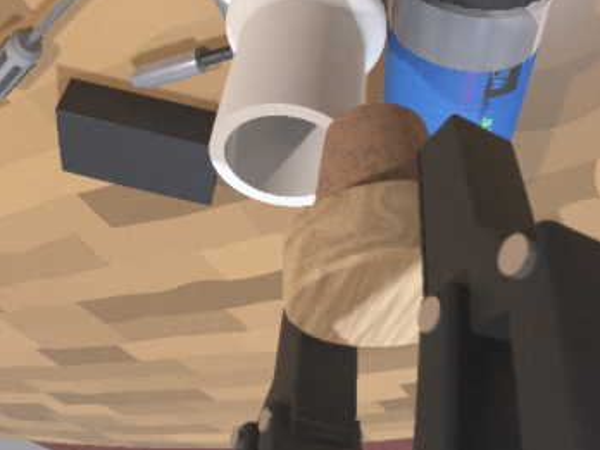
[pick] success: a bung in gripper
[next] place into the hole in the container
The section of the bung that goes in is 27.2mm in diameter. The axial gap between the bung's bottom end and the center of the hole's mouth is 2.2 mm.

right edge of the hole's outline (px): (346, 164)
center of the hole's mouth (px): (284, 159)
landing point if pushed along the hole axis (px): (376, 130)
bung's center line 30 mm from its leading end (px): (391, 267)
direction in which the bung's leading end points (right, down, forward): [-0.09, -0.75, 0.65]
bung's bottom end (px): (376, 138)
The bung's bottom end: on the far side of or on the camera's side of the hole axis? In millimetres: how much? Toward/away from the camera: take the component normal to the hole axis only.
camera's side, 11.8 mm
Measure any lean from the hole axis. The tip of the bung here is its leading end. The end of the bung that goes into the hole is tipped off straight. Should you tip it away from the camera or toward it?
away
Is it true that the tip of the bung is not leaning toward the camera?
No
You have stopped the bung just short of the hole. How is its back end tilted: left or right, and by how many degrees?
Right, 6°
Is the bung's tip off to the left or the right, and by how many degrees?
The left, 6°
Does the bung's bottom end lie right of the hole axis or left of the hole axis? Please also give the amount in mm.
right, 19.1 mm
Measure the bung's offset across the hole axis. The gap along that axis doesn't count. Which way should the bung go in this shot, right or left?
It should go left.
